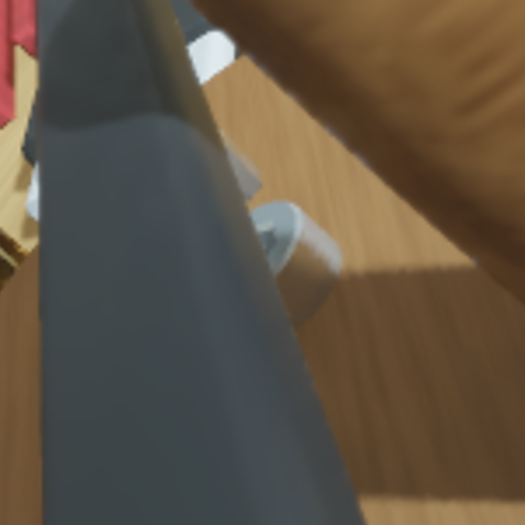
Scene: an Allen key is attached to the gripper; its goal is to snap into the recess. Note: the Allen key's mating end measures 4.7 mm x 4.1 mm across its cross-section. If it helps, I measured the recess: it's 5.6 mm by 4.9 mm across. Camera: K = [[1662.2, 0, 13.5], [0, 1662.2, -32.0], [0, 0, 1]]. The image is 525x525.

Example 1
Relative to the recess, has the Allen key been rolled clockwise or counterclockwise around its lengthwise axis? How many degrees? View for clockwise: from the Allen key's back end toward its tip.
Unclear from this view: somewhere between 24° clockwise and 8° counterclockwise. I'd look again from closer, or from another side.

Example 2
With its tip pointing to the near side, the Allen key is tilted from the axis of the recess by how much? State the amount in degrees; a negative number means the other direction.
4

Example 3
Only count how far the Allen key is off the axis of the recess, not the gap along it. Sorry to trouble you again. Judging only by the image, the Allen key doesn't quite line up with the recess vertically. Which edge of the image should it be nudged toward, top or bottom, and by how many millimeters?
Bottom, 3.5 mm
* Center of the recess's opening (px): (249, 249)
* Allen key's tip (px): (245, 192)
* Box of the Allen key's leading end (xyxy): [227, 174, 263, 211]
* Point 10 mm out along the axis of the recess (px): (173, 181)

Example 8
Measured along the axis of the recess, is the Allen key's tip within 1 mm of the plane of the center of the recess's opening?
No
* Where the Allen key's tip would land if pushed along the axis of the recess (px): (273, 219)
